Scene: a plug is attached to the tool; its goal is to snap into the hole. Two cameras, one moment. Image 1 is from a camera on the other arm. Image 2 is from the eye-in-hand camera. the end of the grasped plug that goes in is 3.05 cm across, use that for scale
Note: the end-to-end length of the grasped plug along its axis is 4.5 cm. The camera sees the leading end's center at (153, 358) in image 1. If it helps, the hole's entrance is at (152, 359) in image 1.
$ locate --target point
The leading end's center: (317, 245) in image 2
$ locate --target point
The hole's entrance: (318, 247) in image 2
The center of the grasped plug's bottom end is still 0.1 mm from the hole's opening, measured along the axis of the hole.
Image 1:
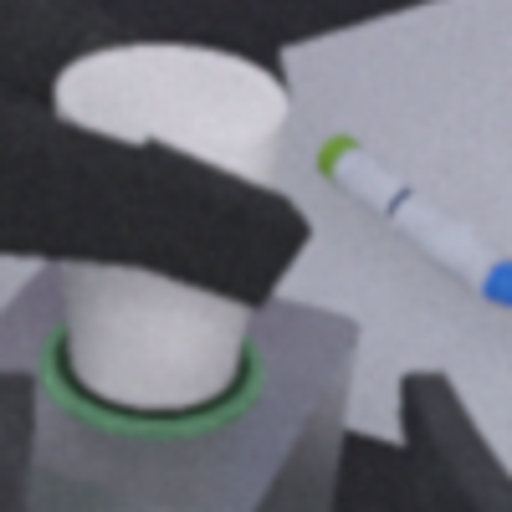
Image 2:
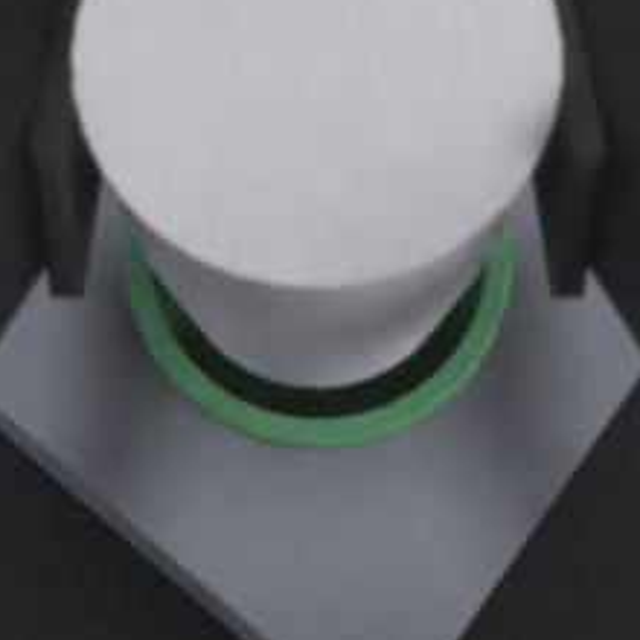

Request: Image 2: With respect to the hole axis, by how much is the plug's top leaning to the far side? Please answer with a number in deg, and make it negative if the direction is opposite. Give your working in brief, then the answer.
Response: If it were straight, the plug would be seen about 17° from end-on
It's seen about 17° from end-on
Its top leans 17 - 17 = 0°
Final answer: 0
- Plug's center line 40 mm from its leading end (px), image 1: (170, 127)
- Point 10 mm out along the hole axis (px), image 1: (156, 306)
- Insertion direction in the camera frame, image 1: [-0.06, 0.80, 0.60]
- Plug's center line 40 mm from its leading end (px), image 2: (317, 76)
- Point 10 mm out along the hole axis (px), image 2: (318, 213)
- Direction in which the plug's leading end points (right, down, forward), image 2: [0.00, 0.44, 0.90]
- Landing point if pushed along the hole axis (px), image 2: (317, 245)
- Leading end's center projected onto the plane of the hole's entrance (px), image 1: (153, 359)
